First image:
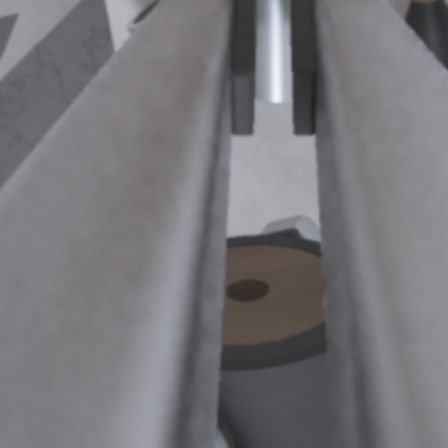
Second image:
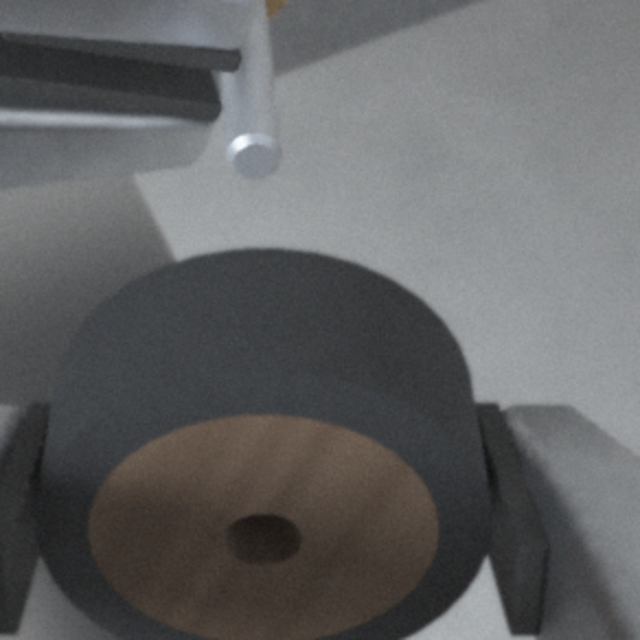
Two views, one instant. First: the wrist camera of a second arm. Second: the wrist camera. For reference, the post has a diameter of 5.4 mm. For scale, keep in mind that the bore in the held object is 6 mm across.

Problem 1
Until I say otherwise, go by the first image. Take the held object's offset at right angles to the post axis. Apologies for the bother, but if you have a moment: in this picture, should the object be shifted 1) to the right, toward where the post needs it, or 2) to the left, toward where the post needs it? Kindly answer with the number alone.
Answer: 1
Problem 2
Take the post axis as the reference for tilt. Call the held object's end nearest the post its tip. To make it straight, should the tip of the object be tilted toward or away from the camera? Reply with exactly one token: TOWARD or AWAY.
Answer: TOWARD
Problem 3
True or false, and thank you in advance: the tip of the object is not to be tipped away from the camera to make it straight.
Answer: True
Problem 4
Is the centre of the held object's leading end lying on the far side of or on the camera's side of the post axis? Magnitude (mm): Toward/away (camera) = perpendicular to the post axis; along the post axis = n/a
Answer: 0.3 mm to the far side
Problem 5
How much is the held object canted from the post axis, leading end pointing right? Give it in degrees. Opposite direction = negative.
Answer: -3
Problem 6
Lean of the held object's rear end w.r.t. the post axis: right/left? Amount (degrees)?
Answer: 3 deg right
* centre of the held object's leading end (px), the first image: [247, 290]
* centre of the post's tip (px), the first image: [274, 99]
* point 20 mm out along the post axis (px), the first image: [275, 240]
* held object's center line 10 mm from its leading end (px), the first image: [252, 356]
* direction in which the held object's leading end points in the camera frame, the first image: [-0.06, -0.97, -0.24]
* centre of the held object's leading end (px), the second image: [263, 408]
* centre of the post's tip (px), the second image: [254, 161]
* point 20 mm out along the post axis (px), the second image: [268, 310]
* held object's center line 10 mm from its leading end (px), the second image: [263, 497]
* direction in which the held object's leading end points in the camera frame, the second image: [0.01, -0.71, 0.70]
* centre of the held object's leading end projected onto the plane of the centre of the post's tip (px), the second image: [244, 192]
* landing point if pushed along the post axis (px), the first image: [243, 98]
